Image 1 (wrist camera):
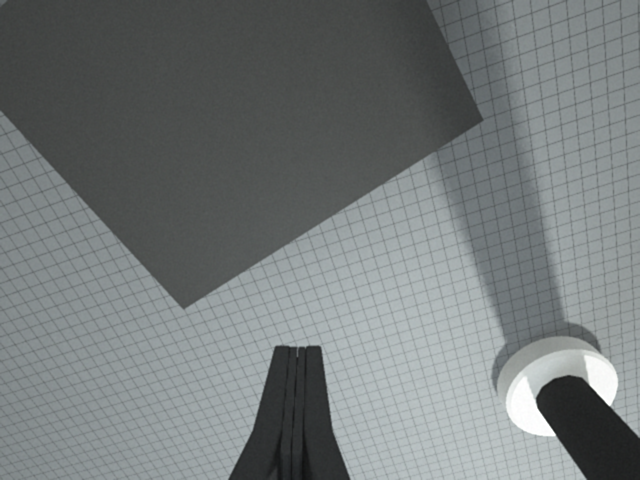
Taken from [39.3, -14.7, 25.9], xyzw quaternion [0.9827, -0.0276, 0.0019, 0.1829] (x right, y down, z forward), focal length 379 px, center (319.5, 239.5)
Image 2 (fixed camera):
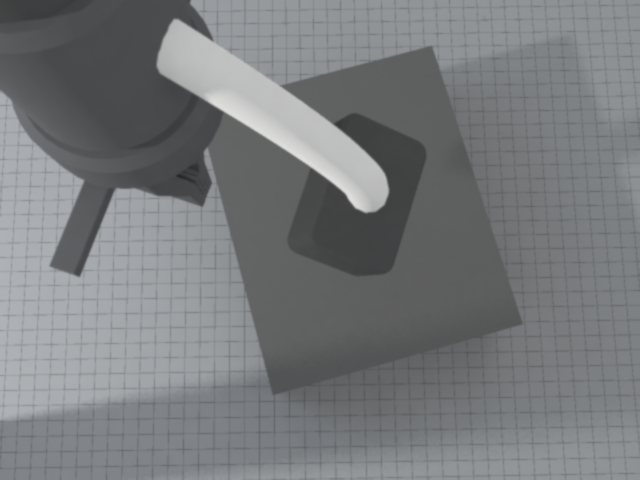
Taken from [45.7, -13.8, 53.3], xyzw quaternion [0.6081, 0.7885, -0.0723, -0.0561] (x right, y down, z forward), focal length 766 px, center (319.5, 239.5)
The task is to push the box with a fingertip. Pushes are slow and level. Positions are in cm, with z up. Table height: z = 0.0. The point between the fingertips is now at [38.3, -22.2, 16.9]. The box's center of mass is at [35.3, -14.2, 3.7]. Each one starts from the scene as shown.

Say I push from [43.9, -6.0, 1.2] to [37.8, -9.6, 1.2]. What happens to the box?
It slides, and turns counterclockwise by about 10° (seen from above).

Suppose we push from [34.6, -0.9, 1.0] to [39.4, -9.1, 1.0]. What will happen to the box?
It slides, and turns clockwise by about 25° (seen from above).

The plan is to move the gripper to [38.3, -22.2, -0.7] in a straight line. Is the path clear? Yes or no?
No

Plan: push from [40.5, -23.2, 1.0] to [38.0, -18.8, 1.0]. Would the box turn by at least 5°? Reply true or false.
false

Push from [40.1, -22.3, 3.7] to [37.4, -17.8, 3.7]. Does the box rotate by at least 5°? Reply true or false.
false

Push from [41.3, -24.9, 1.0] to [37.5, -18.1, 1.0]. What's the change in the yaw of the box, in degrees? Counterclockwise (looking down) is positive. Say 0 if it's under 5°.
0

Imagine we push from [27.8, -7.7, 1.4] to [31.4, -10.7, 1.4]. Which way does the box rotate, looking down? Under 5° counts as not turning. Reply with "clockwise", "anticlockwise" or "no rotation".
no rotation

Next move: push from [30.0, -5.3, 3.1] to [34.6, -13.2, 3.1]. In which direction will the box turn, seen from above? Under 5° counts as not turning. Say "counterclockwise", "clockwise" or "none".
none

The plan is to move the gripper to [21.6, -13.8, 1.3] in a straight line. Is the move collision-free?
No.
